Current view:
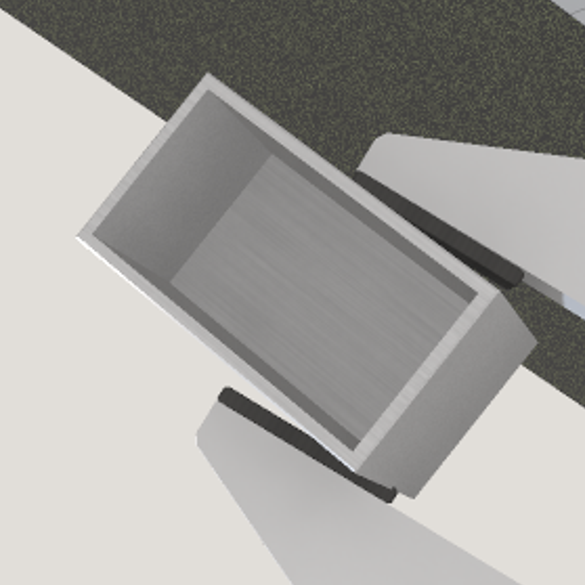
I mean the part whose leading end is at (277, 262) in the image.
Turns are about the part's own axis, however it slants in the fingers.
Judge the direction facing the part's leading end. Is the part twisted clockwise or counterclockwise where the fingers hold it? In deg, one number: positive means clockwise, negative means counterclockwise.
+9
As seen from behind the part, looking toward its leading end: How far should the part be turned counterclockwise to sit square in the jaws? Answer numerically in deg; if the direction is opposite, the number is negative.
-9
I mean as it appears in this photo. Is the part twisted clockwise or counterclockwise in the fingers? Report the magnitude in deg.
9 deg clockwise
